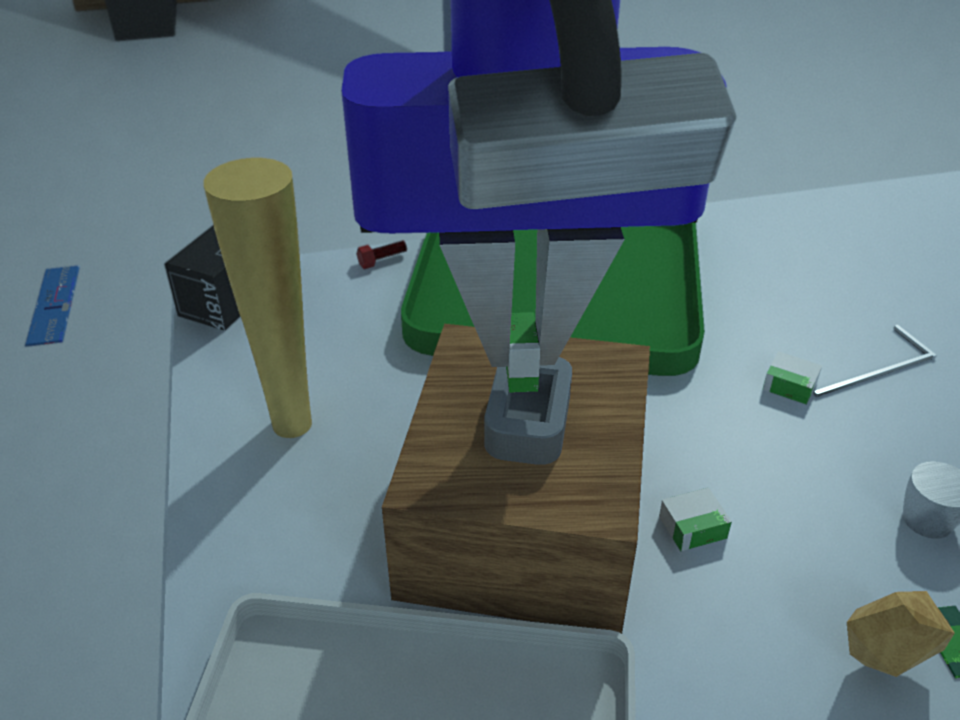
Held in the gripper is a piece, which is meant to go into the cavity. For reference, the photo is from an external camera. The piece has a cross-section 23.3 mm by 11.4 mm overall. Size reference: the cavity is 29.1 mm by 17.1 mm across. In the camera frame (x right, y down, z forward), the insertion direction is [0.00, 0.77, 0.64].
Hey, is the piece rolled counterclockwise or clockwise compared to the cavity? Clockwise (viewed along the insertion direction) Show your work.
Across its bottom, its midline runs from (506, 373) to (535, 372)
Matched to the cavity, that would run from (506, 371) to (534, 374)
So it's rolled about 13° counterclockwise
Answer: counterclockwise
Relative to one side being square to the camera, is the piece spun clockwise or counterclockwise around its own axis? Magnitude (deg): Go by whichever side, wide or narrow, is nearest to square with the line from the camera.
6° counterclockwise
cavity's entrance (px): (528, 392)
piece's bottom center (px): (520, 373)
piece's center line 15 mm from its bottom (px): (521, 343)
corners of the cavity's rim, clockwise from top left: (513, 367), (554, 371), (545, 419), (502, 414)
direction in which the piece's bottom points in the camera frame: [0.00, 0.77, 0.64]
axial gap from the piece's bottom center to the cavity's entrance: 9.8 mm
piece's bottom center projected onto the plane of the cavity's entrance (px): (520, 391)
